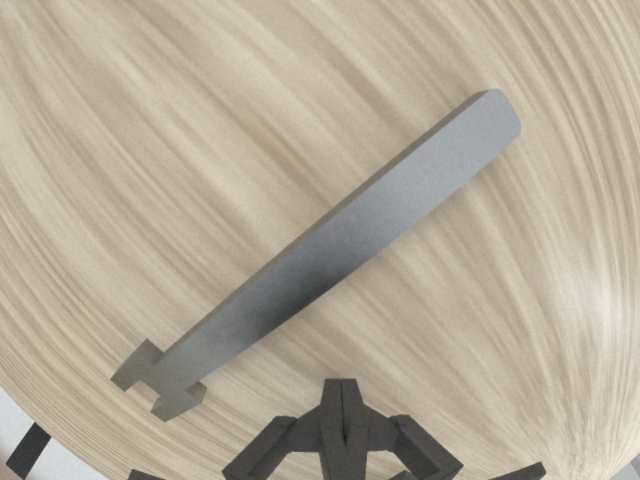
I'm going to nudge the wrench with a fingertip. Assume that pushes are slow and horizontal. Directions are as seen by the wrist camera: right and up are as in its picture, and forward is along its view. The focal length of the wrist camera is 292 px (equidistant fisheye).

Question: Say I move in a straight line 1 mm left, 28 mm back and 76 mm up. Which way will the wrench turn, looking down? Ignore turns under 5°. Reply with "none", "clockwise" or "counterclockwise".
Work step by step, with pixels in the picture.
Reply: The push goes from [339, 389] to [345, 192].
In the picture, it goes mostly up.
The center of mass is at [247, 314].
The push's line passes right of the center of mass.
Pushing up, right of the center of mass, turns it counterclockwise.
Answer: counterclockwise
